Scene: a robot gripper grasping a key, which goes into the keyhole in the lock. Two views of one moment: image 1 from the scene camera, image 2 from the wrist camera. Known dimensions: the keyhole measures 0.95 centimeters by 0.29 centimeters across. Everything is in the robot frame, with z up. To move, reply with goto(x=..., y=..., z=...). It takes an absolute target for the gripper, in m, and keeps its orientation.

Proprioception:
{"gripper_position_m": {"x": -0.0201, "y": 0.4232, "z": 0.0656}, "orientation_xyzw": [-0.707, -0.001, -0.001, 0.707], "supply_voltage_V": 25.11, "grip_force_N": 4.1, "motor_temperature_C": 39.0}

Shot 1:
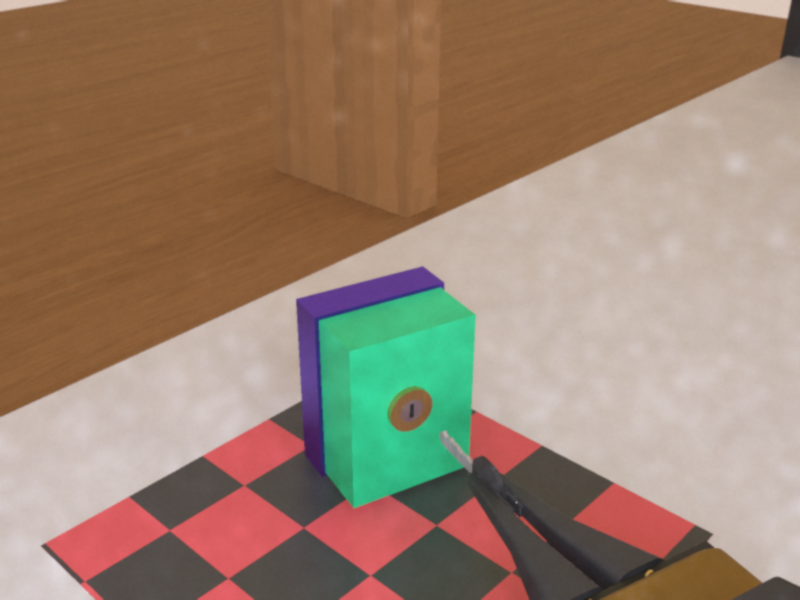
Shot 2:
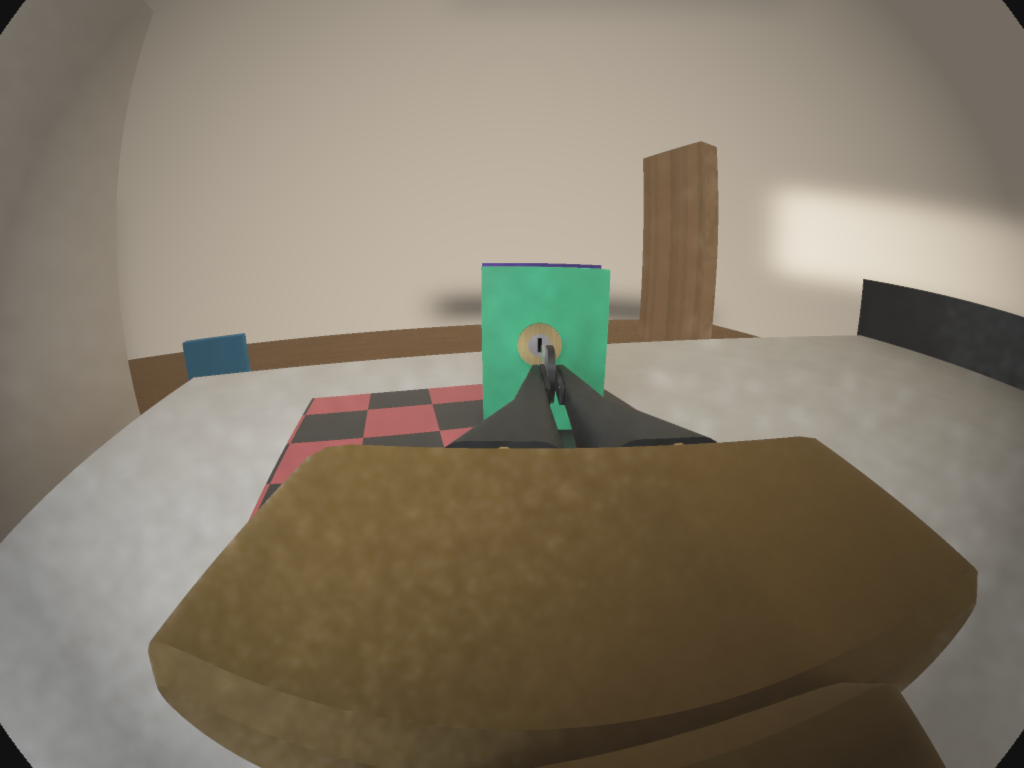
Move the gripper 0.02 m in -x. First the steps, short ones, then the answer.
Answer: Now at {"x": -0.0201, "y": 0.4232, "z": 0.0656}
Move by {"x": -0.0200, "y": 0.0000, "z": 0.0000}
x: -0.0201 - 0.0200 = -0.0401
y: 0.4232 + 0.0000 = 0.4232
z: 0.0656 + 0.0000 = 0.0656
=> goto(x=-0.0401, y=0.4232, z=0.0656)
